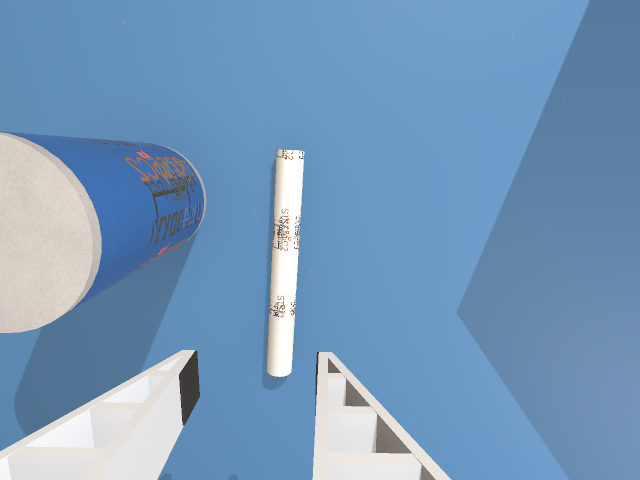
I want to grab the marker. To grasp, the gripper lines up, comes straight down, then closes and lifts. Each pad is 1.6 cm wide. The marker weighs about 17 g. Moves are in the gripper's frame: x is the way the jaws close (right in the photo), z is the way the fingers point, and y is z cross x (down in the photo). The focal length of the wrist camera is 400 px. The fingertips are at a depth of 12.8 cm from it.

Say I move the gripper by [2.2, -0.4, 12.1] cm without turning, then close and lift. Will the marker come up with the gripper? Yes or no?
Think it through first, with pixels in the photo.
Open fingertips: [295, 264] and [357, 265]
Their height above the table: 0.7 cm
Way in: a finger hits the marker at [286, 254].
Answer: No
